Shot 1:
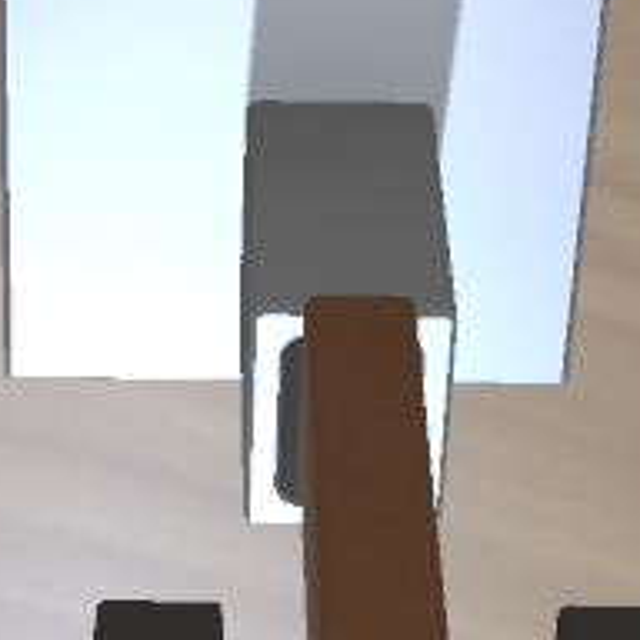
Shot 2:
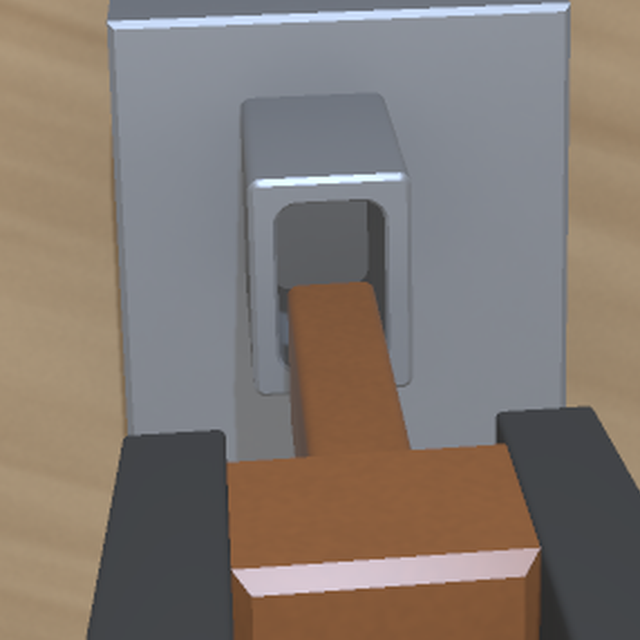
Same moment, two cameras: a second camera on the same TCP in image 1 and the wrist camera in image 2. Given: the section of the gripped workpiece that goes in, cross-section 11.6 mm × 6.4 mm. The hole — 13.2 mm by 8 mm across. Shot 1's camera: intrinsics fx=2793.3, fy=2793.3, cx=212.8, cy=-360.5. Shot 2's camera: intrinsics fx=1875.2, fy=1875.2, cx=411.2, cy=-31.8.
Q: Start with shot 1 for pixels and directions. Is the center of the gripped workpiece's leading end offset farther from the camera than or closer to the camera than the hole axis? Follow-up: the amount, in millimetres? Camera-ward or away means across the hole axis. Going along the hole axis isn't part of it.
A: closer, 5 mm
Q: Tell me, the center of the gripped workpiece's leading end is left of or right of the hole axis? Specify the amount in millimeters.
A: right, 1 mm
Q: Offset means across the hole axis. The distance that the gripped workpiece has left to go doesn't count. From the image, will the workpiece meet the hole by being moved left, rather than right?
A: Yes
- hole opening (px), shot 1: [348, 422]
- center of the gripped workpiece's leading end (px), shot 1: [356, 372]
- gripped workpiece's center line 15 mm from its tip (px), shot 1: [370, 571]
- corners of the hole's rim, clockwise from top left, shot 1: [284, 336], [422, 338], [410, 505], [277, 503]
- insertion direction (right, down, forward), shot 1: [0.00, -0.48, 0.88]
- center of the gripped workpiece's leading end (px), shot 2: [332, 356]
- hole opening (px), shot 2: [332, 287]
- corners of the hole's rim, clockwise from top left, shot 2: [275, 206], [384, 201], [387, 366], [280, 372]
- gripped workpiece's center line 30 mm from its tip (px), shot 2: [370, 583]
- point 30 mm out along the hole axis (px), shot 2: [370, 497]
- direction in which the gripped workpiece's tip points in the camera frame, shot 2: [-0.12, -0.25, 0.96]
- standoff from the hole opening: 1 mm
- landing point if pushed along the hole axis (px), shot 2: [331, 349]
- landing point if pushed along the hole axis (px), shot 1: [355, 359]
